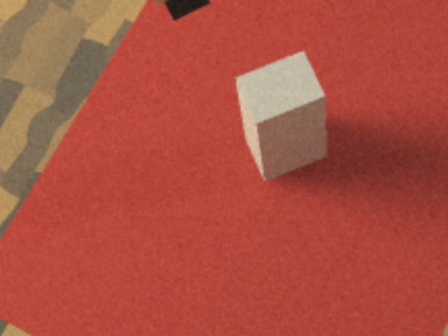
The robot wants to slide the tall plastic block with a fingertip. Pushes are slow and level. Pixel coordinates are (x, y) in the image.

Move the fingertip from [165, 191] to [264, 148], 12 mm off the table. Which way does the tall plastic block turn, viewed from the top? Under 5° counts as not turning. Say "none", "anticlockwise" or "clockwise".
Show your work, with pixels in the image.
In the image, it goes mostly right.
The center of mass is at [283, 118]. Projected to the push's height, it's at [285, 139].
The push's line passes through the center of mass.
Pushing right, through the center of mass, slides it with almost no turn.
Answer: none
